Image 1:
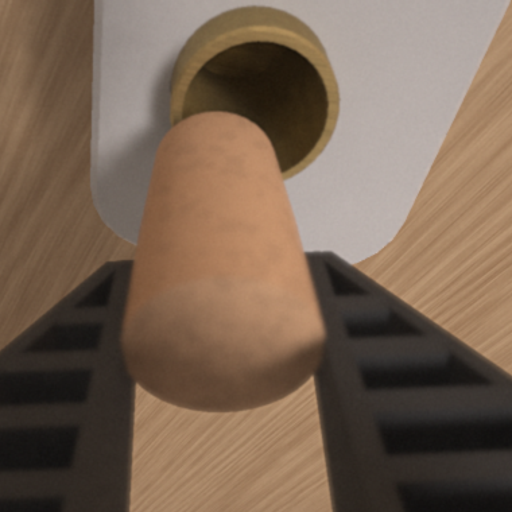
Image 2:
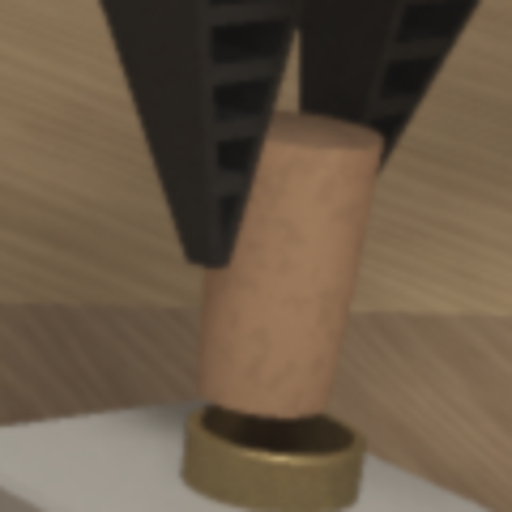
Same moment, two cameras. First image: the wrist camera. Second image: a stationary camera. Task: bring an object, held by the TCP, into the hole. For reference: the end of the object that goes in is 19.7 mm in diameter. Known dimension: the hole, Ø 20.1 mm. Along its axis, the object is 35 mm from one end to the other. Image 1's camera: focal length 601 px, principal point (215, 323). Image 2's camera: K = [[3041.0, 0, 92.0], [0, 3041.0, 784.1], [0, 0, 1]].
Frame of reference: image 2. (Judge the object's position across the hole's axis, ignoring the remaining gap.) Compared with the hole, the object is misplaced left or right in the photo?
Left

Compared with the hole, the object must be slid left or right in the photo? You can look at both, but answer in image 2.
Right

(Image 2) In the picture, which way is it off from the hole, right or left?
left

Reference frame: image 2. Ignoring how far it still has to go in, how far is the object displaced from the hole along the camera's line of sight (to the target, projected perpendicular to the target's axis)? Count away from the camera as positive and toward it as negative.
+8.7 mm
